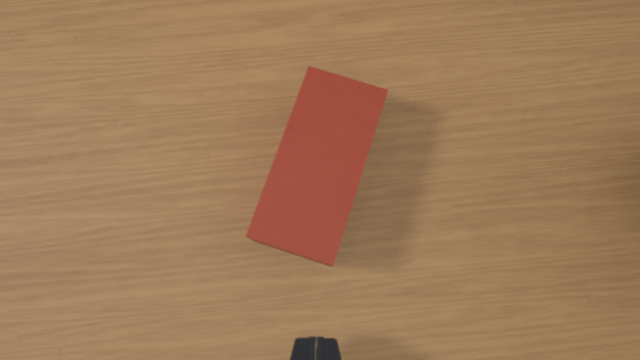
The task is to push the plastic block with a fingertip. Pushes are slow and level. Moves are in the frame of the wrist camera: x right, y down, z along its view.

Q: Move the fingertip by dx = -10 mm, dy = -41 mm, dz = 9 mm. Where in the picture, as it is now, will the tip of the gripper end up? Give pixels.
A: (289, 222)

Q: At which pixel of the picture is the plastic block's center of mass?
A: (319, 166)

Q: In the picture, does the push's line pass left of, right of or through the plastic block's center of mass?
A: Left of it

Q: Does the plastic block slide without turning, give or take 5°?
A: No.

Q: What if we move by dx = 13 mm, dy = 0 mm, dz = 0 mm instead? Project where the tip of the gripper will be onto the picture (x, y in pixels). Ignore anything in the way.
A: (355, 346)

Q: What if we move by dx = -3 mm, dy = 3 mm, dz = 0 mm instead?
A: (306, 354)

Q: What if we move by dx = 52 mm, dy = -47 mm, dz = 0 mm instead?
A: (469, 206)
